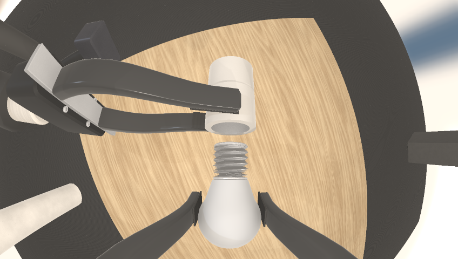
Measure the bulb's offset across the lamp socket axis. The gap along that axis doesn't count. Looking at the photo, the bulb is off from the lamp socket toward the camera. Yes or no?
No
